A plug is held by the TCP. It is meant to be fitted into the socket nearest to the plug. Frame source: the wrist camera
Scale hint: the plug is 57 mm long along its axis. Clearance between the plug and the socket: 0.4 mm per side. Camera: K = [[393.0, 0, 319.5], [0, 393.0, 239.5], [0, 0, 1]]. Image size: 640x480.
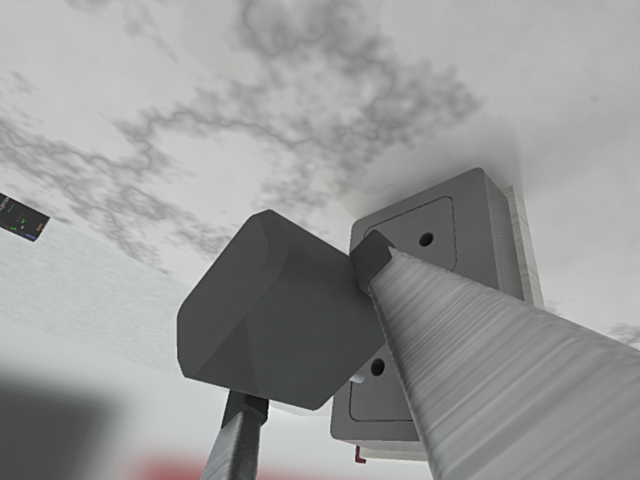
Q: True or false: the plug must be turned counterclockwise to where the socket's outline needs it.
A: False
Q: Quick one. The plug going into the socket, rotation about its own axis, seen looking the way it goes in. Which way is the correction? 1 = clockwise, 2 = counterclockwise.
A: 1
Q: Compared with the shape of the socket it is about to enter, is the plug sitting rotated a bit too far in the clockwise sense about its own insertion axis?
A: No
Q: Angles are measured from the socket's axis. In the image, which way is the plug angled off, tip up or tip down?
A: Tip up
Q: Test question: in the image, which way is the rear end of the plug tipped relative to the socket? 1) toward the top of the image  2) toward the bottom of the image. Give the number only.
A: 2
